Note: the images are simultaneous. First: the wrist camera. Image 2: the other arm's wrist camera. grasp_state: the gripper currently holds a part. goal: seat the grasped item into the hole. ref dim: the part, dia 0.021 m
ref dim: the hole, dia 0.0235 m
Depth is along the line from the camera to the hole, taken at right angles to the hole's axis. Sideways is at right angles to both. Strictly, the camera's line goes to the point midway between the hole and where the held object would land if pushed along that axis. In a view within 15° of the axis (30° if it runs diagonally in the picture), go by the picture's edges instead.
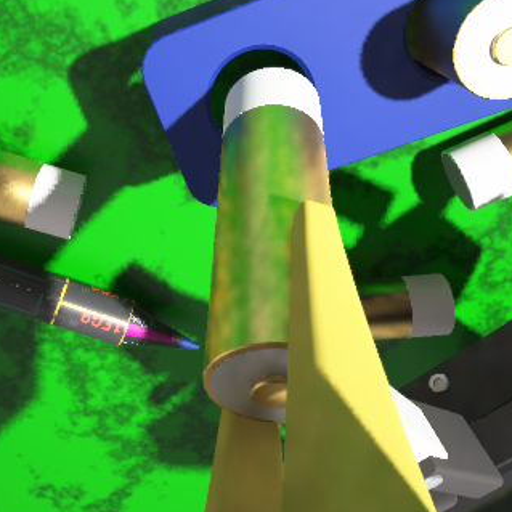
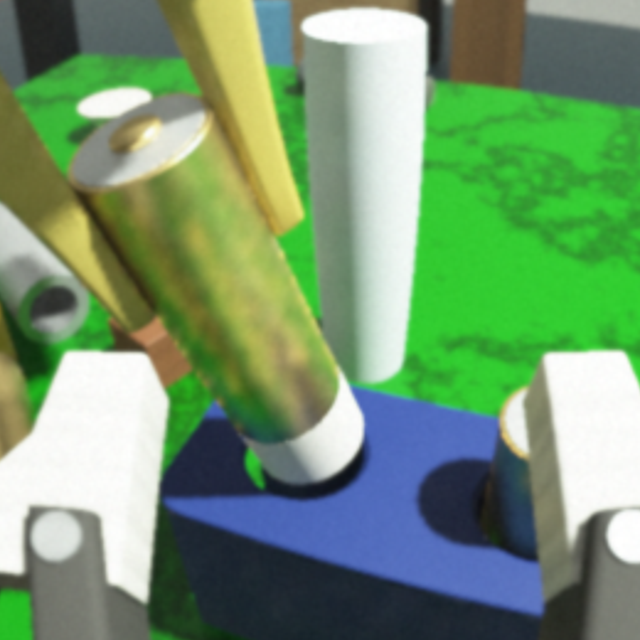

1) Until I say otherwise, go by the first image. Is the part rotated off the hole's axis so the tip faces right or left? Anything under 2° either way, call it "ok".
Right

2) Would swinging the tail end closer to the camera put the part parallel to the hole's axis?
Yes

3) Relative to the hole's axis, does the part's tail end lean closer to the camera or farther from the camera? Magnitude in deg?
14° farther

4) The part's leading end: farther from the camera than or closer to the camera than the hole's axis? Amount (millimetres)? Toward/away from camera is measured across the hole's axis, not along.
1.0 mm farther

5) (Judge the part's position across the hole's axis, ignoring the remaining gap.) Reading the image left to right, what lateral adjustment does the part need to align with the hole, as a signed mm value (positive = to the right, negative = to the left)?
-1.5 mm
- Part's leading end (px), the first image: (271, 108)
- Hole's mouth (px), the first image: (260, 100)
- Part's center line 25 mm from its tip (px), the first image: (273, 180)
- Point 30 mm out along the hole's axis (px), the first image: (278, 143)
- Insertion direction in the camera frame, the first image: [-0.01, -0.43, 0.90]
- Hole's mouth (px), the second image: (304, 451)
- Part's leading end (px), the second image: (309, 436)
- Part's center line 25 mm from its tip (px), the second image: (261, 356)
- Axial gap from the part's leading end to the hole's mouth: 5.6 mm
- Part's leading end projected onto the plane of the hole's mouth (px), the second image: (310, 456)
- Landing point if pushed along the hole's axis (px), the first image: (268, 101)

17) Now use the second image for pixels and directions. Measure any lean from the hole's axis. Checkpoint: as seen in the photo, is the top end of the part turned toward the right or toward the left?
left
